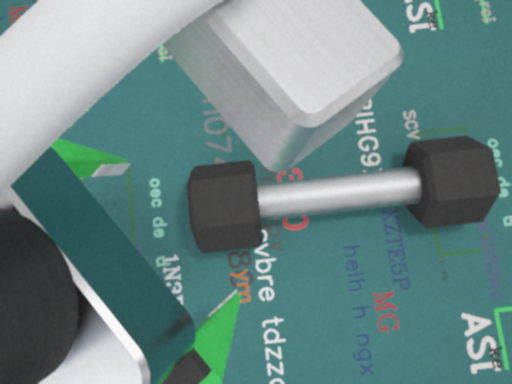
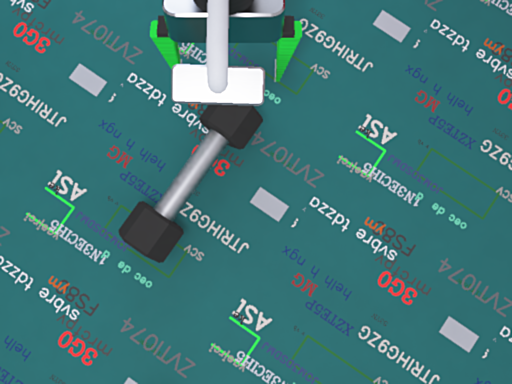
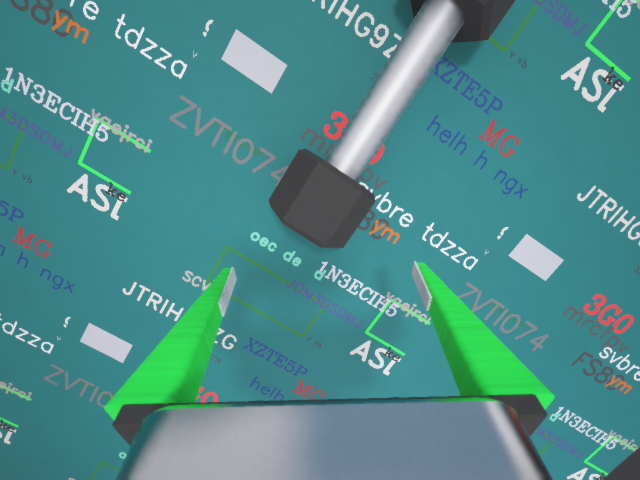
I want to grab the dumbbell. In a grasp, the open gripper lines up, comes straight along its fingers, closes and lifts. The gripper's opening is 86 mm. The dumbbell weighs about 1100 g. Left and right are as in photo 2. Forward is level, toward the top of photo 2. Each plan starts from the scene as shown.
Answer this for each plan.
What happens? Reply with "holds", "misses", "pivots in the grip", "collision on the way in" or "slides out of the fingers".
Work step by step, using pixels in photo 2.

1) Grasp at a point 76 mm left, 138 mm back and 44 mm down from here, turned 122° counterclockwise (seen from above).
Open fingertips: [133, 189] and [177, 261]
Their height above the table: 30 mm
Way in: clear.
The fingers overlap it by 22 mm from their tips.
They meet a corner or a slope.
That's too steep for friction to hold.
Answer: slides out of the fingers

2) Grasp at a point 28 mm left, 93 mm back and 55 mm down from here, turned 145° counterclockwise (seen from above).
Open fingertips: [170, 159] and [237, 205]
Their height above the table: 19 mm
Way in: clear.
The fingers overlap it by 20 mm from their tips.
Width at the pads: 23 mm
Once gripped, the pads press on it head-on.
Weight: about 1100 g
Center of mass: [191, 175]
The pads can hold that.
Answer: holds
